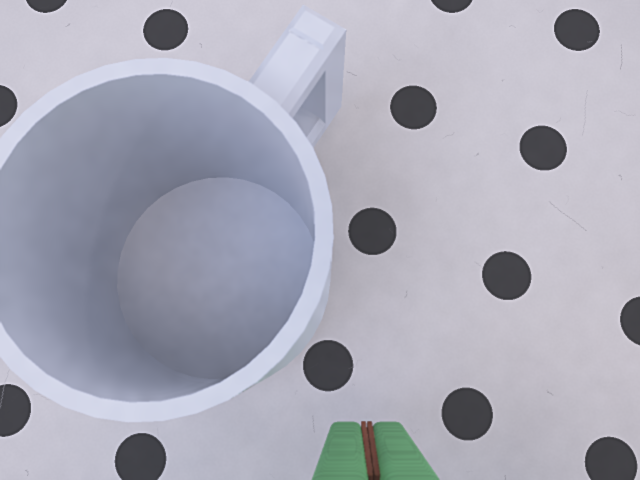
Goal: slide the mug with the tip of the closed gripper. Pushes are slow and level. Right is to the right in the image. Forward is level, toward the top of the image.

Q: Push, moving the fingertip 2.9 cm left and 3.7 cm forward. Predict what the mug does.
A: It slides along with almost no turn.

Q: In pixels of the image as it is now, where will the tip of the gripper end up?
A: [254, 294]

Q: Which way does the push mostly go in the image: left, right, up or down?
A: up

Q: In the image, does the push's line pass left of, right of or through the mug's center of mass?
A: Through it
